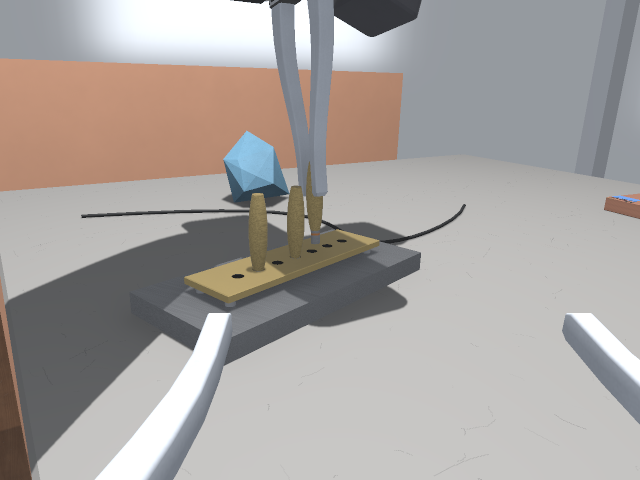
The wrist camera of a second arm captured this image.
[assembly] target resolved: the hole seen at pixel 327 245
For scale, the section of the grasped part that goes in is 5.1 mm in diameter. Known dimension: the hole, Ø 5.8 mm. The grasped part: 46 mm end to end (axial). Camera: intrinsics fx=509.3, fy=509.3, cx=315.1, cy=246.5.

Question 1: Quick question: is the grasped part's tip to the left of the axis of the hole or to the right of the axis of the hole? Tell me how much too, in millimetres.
Left, 6.8 mm
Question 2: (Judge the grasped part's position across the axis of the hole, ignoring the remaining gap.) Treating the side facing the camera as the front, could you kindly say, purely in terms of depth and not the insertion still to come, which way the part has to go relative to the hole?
Toward the back
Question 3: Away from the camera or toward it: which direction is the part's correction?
Away from the camera.
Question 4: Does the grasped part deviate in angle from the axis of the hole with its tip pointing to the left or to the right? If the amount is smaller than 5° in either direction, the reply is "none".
none
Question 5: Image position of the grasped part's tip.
[315, 243]
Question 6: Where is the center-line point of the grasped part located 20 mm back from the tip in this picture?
[314, 208]
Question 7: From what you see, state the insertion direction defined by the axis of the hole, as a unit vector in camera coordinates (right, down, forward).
[-0.02, 0.95, 0.31]
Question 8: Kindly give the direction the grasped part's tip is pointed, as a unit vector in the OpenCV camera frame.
[0.02, 0.97, 0.25]
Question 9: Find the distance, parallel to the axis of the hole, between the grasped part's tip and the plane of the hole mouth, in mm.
2.7 mm
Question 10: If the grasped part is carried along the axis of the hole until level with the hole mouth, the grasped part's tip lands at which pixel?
[315, 247]
